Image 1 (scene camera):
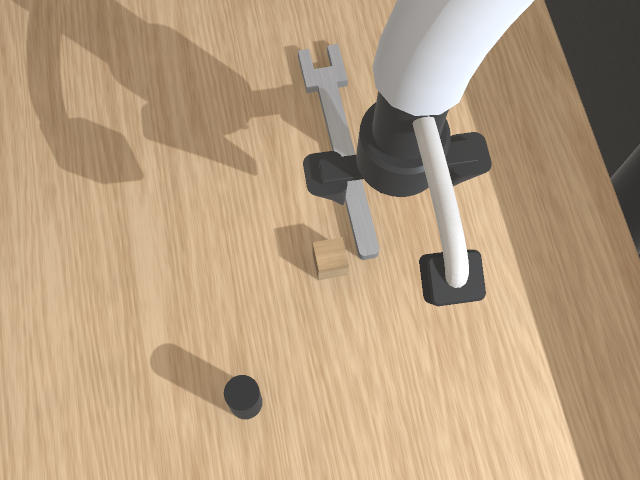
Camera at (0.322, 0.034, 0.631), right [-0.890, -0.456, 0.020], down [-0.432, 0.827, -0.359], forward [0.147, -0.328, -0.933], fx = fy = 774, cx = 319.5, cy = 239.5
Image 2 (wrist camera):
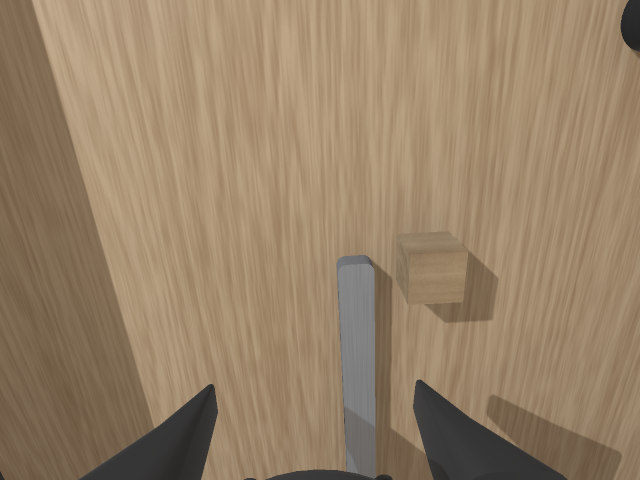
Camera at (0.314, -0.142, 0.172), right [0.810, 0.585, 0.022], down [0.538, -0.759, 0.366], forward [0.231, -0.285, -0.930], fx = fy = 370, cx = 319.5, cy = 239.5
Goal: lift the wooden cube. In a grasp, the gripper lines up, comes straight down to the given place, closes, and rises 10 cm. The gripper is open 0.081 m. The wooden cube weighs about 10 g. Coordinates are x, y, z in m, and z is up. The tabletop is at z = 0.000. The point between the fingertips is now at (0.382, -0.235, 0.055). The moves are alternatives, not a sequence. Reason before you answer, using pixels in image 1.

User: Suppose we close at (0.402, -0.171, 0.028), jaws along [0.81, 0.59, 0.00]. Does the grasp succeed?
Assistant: Open fingertips: (284, 262) and (380, 248)
Their height above the table: 0.028 m
Way in: clear.
Between the pads: nothing. They close 0.002 m short of it.
Answer: No

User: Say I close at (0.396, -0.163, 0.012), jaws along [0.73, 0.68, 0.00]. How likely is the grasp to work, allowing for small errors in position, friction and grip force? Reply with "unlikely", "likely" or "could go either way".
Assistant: Open fingertips: (287, 284) and (380, 260)
Their height above the table: 0.012 m
Way in: clear.
The fingers overlap it by 0.013 m from their tips.
Width at the pads: 0.025 m
Once gripped, the pads press on it head-on.
Weight: about 10 g
Center of mass: (330, 258), 0.011 m horizontally from the middle of where it's gripped
The pads can hold that.
Answer: likely

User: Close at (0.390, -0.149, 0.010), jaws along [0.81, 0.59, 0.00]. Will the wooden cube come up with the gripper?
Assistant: Open fingertips: (284, 297) and (379, 283)
Their height above the table: 0.010 m
Way in: clear.
Between the pads: nothing. They close 0.006 m to the side of it.
Answer: No.

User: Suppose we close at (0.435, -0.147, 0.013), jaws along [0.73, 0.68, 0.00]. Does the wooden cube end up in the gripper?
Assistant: Open fingertips: (237, 279) and (330, 255)
Their height above the table: 0.013 m
Way in: a finger hits the wooden cube at (333, 257).
Answer: No.
